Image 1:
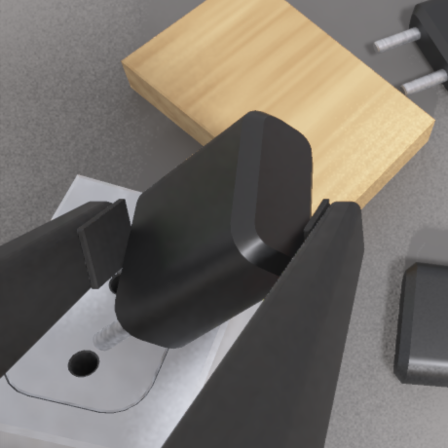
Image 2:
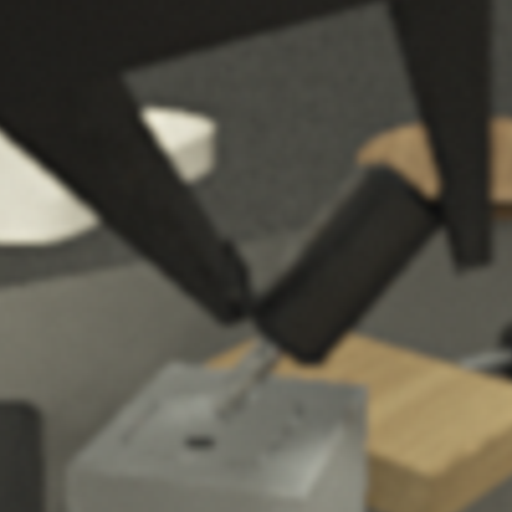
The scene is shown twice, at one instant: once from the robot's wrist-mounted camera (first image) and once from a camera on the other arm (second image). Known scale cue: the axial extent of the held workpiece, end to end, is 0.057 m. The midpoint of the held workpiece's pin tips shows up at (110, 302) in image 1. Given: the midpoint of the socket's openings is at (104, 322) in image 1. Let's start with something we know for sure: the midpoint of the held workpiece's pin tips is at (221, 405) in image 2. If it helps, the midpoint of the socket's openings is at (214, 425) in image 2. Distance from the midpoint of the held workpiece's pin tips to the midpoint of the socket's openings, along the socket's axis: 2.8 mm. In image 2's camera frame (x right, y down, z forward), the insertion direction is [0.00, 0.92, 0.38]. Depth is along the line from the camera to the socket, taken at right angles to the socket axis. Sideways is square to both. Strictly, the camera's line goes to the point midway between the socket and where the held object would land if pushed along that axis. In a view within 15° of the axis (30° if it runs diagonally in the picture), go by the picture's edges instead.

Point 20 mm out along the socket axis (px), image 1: (83, 287)
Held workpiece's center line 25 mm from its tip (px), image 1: (180, 255)
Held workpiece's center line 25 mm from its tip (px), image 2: (303, 309)
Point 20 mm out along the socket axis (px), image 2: (215, 328)
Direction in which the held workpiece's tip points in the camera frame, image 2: [-0.63, 0.75, 0.21]
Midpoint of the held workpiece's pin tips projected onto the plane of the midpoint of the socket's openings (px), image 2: (221, 418)
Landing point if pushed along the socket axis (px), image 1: (113, 307)

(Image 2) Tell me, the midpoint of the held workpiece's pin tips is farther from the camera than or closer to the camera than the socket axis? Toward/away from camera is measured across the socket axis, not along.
Farther

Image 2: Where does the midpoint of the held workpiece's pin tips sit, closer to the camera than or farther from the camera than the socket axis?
Farther

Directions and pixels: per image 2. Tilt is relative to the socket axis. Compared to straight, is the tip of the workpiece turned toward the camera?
Yes

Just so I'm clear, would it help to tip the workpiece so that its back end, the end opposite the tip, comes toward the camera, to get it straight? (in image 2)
Yes

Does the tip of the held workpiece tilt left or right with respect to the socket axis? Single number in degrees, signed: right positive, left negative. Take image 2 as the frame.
-39

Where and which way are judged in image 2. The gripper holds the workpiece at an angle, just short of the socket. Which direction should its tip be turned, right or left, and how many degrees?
Right, 39 degrees

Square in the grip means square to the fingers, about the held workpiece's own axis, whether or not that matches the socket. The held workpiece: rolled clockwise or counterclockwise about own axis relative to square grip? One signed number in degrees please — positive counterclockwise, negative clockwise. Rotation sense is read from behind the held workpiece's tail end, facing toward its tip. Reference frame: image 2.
13

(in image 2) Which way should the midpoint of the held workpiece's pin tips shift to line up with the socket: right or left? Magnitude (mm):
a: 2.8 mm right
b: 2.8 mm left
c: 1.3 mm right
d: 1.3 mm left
d

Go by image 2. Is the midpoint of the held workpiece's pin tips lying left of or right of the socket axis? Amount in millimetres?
1.3 mm right

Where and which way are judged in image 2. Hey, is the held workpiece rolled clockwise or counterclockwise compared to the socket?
Counterclockwise

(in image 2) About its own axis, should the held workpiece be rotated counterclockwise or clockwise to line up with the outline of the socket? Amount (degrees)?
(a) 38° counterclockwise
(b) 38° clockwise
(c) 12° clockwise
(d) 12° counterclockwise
c

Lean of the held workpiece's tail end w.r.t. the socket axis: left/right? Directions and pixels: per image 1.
Right

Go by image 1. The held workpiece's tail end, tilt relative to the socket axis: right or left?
Right
